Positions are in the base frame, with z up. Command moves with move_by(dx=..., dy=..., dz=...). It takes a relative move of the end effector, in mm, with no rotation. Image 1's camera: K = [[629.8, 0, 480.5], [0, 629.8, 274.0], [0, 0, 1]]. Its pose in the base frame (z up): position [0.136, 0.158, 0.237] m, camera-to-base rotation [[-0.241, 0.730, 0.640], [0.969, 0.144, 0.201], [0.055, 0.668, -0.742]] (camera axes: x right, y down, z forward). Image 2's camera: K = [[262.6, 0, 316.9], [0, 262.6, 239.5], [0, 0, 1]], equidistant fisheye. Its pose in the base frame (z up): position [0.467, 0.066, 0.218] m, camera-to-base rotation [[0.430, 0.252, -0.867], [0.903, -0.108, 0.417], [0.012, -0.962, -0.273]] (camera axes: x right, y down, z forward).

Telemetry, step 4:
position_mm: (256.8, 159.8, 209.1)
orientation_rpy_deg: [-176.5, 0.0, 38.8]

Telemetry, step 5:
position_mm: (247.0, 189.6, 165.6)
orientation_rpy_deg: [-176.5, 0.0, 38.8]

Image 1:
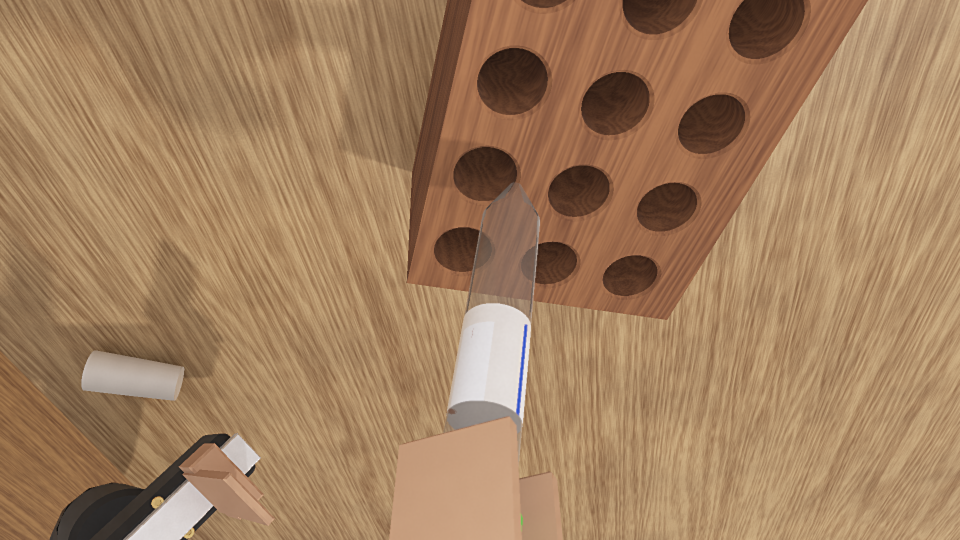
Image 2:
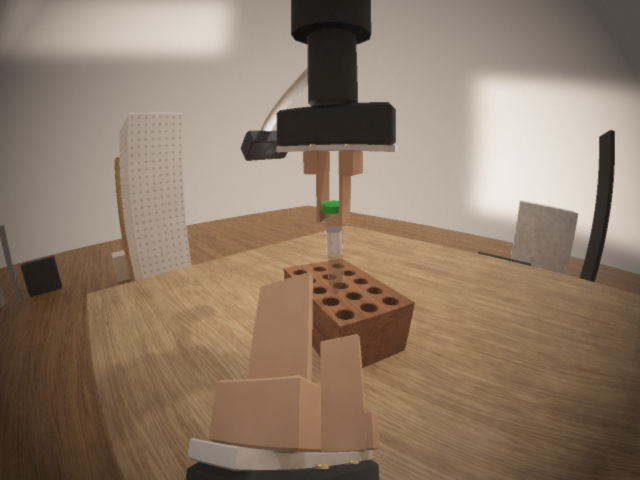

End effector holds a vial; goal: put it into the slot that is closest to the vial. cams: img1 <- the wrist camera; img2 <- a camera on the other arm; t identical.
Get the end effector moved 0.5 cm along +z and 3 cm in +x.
move_by(dx=30.0, dy=0.0, dz=5.0)
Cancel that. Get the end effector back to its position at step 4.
move_by(dx=9.8, dy=-29.8, dz=43.5)
